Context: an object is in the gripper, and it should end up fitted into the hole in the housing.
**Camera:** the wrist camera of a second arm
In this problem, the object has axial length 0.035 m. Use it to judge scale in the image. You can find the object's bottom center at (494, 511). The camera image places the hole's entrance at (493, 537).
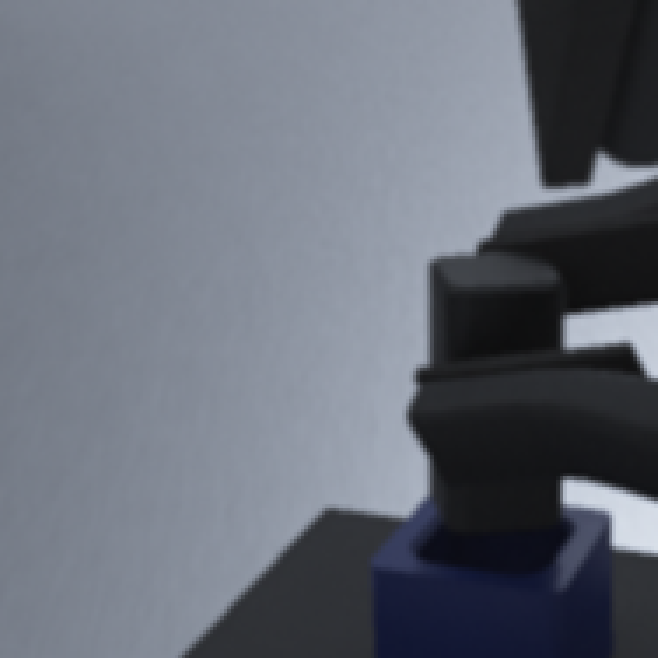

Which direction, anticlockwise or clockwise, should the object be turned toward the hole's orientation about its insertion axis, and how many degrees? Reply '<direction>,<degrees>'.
clockwise,31

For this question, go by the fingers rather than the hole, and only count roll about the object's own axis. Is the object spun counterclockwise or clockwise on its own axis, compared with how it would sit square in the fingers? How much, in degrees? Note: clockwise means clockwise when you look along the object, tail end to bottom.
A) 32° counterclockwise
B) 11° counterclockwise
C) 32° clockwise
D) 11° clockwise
A

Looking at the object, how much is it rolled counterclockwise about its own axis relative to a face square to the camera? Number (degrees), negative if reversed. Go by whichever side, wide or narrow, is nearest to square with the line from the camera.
13

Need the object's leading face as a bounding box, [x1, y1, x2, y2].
[432, 486, 560, 536]

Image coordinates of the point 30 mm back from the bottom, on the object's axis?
(495, 305)

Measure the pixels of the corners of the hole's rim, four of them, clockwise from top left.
(452, 502), (577, 519), (538, 576), (406, 556)

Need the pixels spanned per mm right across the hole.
7.3

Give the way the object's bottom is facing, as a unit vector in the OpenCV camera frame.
[0.03, 0.96, 0.26]

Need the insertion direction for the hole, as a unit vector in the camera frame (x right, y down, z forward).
[0.07, 0.96, 0.27]

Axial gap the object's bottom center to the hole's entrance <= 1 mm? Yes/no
No

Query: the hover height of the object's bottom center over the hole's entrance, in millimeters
3.6 mm

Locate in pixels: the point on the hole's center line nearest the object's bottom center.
(492, 514)

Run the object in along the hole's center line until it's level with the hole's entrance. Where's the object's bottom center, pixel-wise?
(495, 534)
